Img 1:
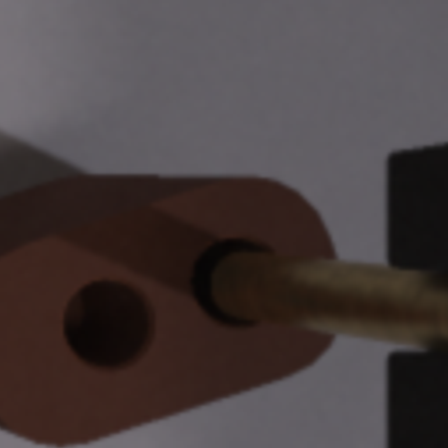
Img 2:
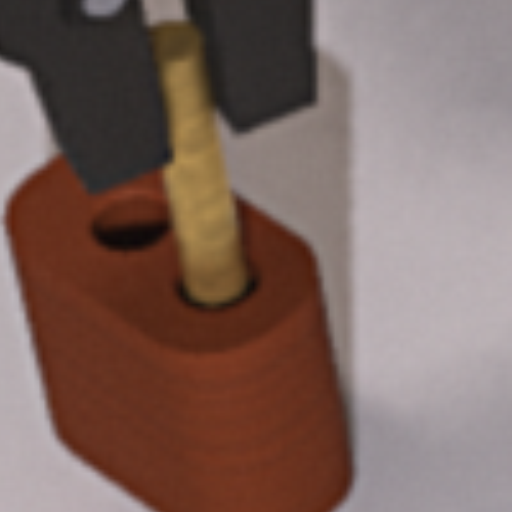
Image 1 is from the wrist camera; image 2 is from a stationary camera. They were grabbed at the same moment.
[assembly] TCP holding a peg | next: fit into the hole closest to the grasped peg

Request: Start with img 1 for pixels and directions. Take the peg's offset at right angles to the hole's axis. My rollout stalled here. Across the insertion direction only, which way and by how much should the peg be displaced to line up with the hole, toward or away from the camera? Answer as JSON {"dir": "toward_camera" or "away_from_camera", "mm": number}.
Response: {"dir": "toward_camera", "mm": 0.6}
